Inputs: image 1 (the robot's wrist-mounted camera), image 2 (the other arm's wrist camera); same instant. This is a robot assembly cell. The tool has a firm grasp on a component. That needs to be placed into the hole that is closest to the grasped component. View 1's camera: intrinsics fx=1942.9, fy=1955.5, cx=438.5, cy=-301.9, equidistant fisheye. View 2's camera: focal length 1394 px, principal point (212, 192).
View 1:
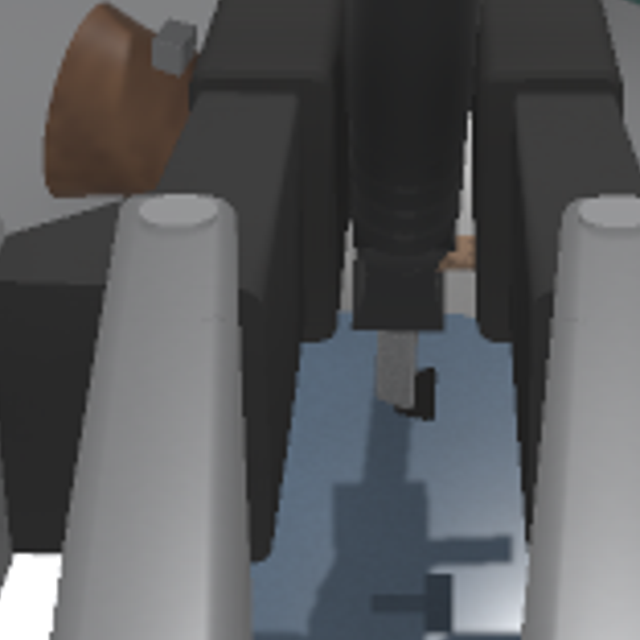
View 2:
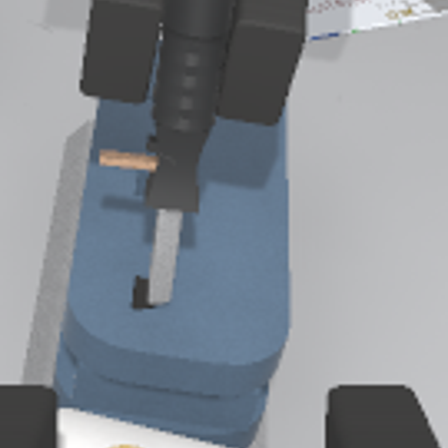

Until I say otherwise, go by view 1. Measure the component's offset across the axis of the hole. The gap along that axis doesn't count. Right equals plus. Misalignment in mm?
-2.0 mm
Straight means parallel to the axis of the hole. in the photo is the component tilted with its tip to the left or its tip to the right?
left
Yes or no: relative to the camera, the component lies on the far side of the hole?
Yes
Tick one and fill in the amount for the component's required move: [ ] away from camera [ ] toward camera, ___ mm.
Toward camera, 1.0 mm
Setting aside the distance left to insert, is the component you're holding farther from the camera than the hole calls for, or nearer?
Farther
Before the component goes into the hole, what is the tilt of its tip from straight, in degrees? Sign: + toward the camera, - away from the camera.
-17°
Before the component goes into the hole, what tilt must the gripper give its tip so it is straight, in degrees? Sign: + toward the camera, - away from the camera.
+17°
